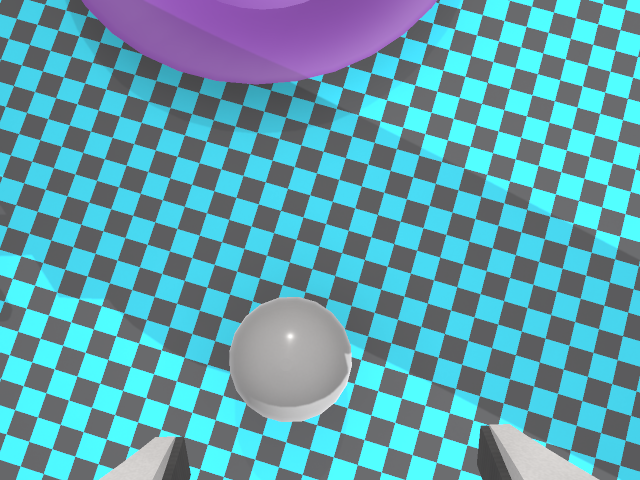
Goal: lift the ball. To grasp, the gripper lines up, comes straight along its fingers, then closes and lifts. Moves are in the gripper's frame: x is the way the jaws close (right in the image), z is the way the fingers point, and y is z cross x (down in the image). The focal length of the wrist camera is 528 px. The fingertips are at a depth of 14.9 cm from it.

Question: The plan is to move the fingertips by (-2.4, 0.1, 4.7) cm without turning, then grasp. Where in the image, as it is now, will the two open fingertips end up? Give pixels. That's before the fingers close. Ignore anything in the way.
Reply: (152, 362) and (376, 354)

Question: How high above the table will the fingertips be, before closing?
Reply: 1.5 cm

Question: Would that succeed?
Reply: Yes.

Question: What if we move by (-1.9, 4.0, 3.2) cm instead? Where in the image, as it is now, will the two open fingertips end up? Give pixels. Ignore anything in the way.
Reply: (169, 473) and (392, 465)

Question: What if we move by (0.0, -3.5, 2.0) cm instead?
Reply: (187, 312) and (467, 301)

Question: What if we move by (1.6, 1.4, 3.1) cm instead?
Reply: (258, 415) and (495, 406)

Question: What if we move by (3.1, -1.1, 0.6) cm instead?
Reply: (294, 405) and (583, 394)

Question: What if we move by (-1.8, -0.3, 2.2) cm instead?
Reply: (147, 396) and (403, 386)

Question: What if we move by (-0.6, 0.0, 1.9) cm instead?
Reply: (181, 410) and (441, 400)

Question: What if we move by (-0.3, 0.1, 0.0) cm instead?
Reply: (179, 459) and (468, 448)
